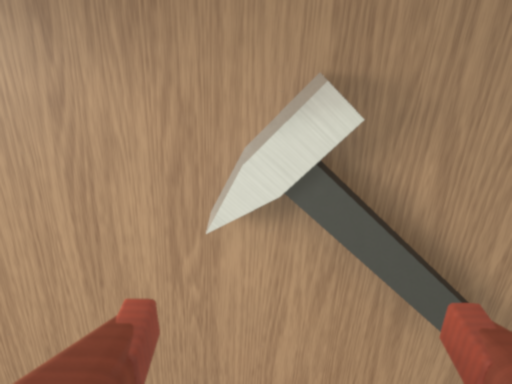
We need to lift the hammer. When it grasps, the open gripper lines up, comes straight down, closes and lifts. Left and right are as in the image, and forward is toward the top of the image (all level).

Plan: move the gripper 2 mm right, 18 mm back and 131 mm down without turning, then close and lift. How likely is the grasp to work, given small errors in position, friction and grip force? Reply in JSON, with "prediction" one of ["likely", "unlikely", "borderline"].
{"prediction": "borderline"}
